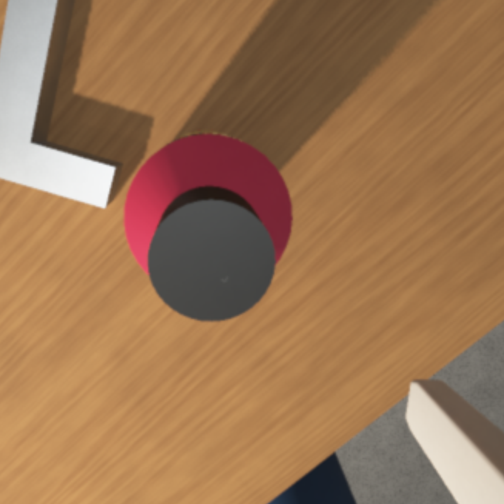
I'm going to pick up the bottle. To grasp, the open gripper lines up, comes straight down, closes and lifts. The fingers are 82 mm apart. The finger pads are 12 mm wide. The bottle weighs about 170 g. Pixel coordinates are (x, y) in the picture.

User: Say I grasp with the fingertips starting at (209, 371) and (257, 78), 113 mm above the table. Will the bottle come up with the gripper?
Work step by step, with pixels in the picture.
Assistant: Way in: clear.
The fingers overlap it by 22 mm from their tips.
Width at the pads: 27 mm
Once gripped, the pads press on it about 5° from head-on.
Weight: about 170 g
Center of mass: (206, 199), 6 mm horizontally from the middle of where it's gripped
The pads can hold that.
Answer: Yes
